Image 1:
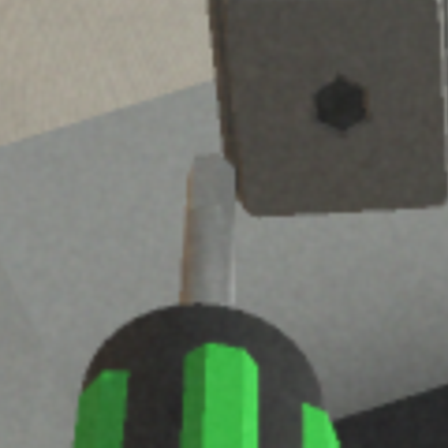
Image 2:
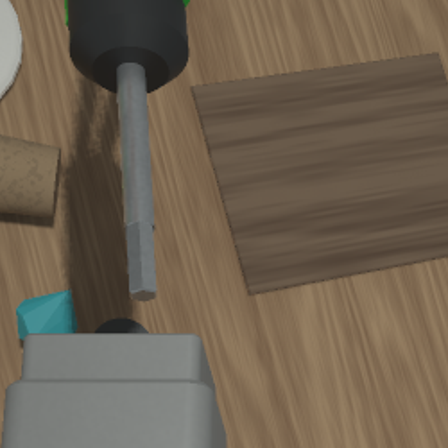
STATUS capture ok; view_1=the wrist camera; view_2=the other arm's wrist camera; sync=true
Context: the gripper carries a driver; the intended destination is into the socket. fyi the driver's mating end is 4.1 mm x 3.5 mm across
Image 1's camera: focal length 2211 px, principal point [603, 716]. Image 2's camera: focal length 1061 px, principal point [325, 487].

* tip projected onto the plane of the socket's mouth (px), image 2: [138, 394]
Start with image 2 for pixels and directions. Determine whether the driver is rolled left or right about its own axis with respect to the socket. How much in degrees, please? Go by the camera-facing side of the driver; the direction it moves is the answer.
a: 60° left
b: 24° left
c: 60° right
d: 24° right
b
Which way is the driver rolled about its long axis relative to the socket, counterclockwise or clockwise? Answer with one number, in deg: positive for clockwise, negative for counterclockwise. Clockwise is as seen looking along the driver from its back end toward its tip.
+24
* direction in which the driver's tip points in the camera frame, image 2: [0.10, 0.96, -0.26]
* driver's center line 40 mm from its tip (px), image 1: [202, 424]
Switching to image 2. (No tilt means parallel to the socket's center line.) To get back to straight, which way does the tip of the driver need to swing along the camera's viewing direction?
Away from the camera
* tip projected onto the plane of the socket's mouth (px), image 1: [213, 118]
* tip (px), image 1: [211, 172]
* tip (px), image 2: [143, 296]
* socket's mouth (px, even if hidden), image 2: [126, 362]
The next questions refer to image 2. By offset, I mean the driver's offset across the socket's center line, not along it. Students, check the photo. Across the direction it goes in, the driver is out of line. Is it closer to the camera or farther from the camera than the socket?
Farther
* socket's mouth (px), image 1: [340, 106]
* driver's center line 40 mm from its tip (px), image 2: [129, 42]
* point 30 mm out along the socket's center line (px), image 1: [353, 230]
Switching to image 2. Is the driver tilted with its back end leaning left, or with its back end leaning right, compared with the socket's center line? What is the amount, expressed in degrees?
left, 5°
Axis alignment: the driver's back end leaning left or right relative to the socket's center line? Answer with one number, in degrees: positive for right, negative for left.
-5
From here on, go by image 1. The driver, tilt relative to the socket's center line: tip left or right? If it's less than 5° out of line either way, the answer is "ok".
ok
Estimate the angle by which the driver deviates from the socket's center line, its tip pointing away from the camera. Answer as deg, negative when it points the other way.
-6
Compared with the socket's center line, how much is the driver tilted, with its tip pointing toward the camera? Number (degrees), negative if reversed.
+6
